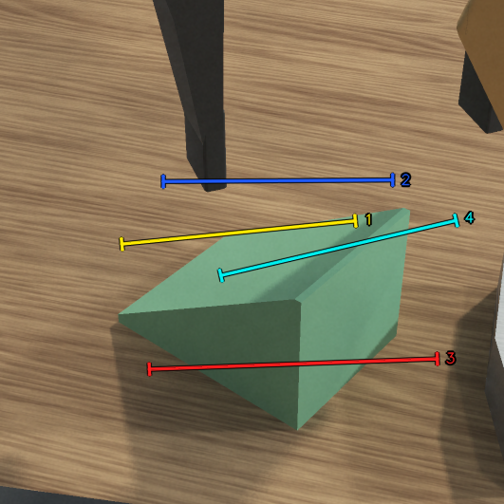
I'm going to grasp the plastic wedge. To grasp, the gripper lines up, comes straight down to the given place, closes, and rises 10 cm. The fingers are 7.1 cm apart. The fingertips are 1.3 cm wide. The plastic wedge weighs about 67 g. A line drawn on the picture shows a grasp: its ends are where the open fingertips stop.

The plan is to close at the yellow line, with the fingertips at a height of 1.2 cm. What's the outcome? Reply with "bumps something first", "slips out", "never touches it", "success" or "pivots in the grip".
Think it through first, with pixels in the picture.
Open fingertips: (121, 244) and (355, 220)
Way in: clear.
The fingers overlap it by 0.5 cm from their tips.
They meet a corner or a slope.
That's too steep for friction to hold.
Answer: slips out
